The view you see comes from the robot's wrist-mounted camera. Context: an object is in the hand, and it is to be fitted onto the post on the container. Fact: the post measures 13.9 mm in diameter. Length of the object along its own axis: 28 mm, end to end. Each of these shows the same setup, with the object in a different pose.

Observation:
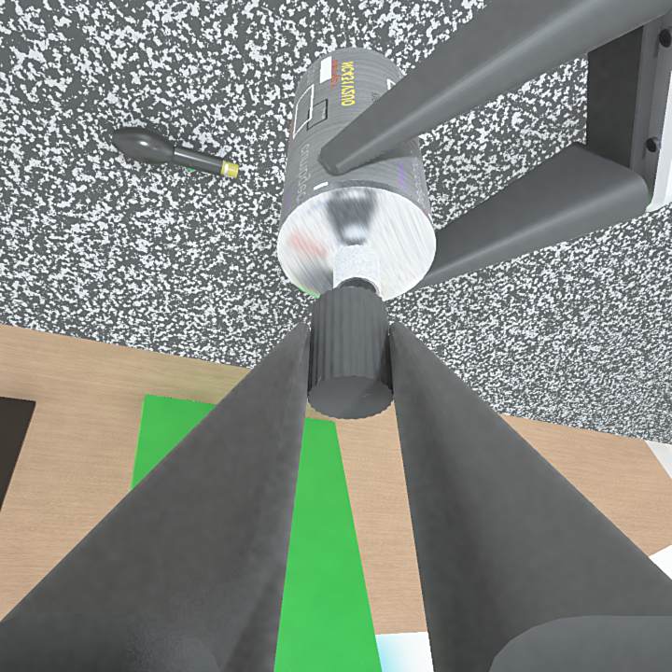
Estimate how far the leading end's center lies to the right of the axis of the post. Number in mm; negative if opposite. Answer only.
-2
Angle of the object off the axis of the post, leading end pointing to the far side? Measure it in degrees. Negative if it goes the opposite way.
0
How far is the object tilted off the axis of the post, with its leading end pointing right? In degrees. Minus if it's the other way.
0

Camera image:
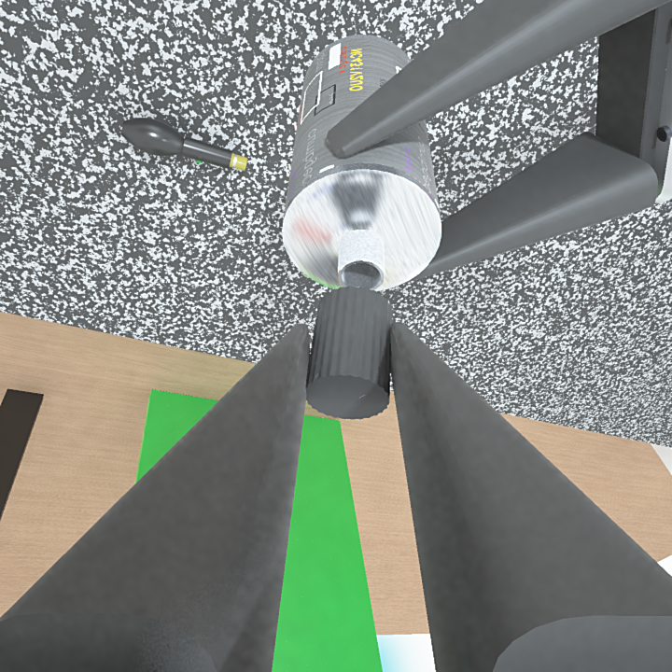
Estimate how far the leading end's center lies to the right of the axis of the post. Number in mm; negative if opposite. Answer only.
-2
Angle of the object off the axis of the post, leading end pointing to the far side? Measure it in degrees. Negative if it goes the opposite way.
0
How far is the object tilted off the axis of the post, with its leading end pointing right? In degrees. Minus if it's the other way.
+4

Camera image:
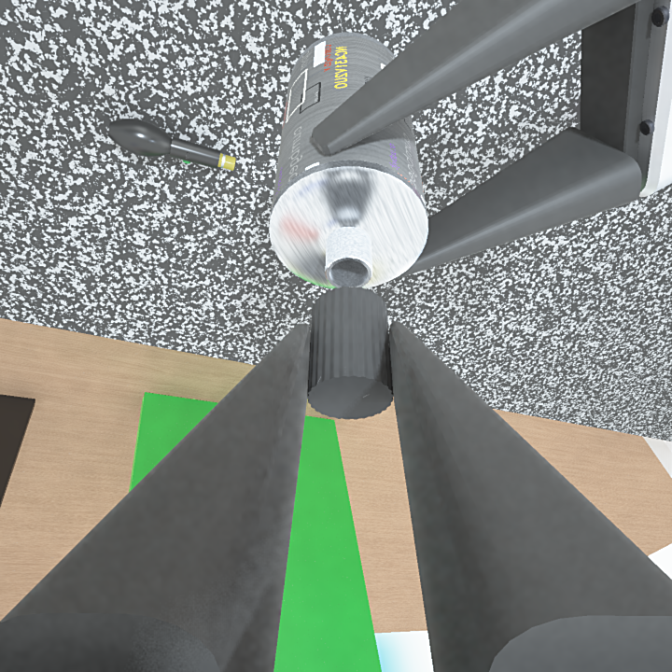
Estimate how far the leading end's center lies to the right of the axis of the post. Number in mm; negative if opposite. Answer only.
0
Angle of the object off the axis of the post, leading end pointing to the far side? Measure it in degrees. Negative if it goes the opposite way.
0
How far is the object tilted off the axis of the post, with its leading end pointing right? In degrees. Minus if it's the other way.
0

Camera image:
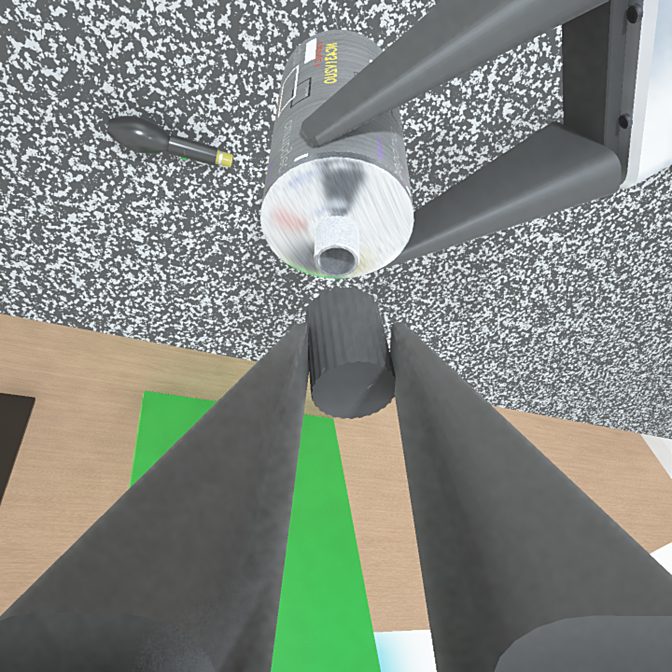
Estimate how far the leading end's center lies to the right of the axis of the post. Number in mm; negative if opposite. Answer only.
+2
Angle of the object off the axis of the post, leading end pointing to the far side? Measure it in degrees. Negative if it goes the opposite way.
+9
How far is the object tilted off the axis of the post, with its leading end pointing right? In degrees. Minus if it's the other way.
-6

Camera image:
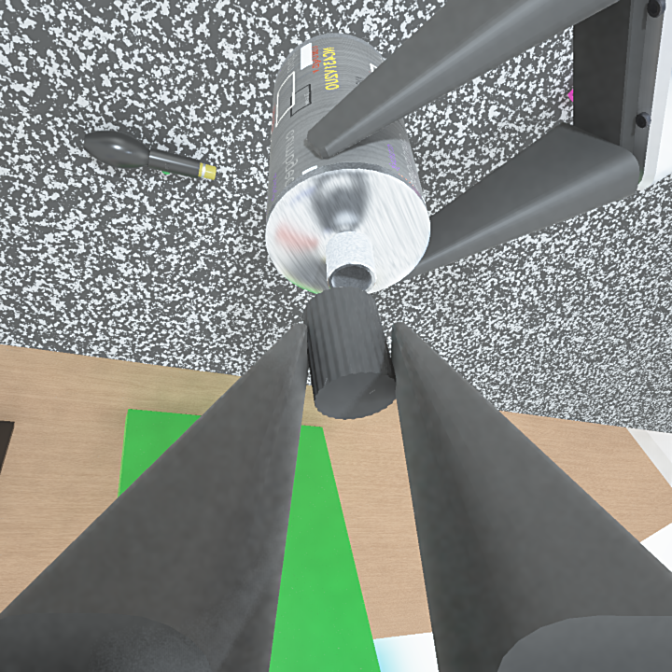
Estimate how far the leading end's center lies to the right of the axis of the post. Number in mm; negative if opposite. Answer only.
-4
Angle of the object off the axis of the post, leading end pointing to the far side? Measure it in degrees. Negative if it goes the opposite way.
+1
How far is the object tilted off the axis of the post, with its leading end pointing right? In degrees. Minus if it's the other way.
-6

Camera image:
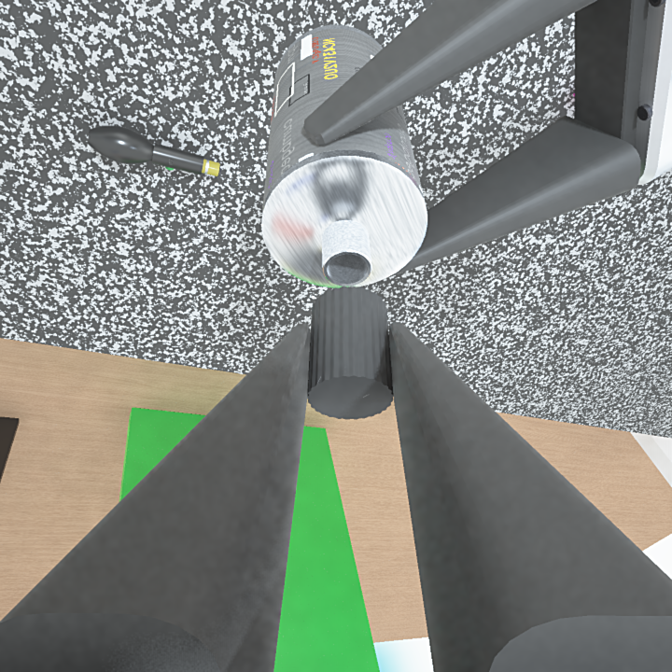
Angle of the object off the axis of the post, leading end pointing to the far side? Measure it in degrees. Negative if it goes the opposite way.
-1
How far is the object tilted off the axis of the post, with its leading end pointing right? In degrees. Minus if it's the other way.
+2

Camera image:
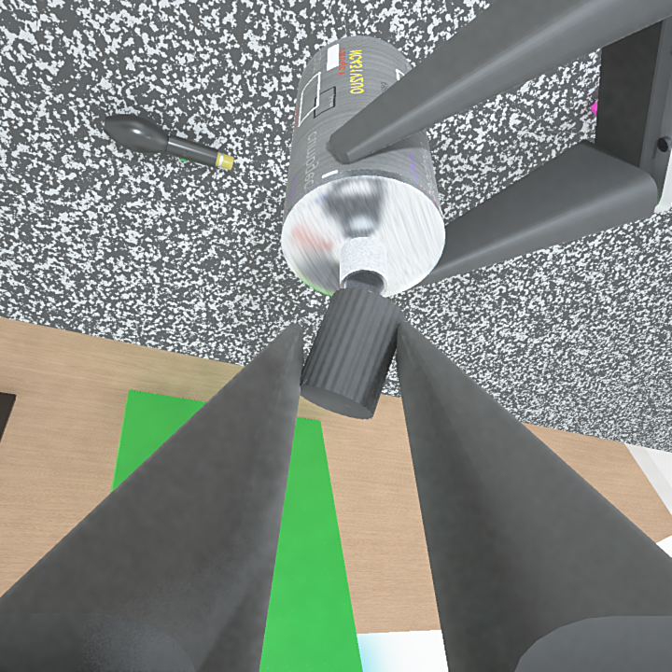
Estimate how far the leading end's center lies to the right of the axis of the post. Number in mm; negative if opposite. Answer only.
+1
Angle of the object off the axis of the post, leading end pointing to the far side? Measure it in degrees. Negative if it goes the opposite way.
-14
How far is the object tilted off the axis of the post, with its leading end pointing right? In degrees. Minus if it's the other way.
+21

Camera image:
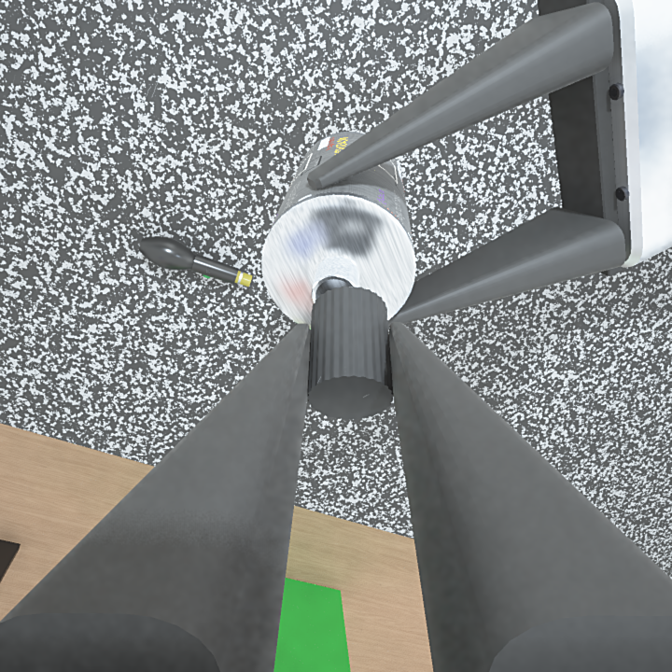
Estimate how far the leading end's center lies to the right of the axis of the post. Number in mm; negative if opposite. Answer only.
+5
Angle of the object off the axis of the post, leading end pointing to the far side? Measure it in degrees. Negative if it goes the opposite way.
-18
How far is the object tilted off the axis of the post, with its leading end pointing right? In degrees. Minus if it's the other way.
-4
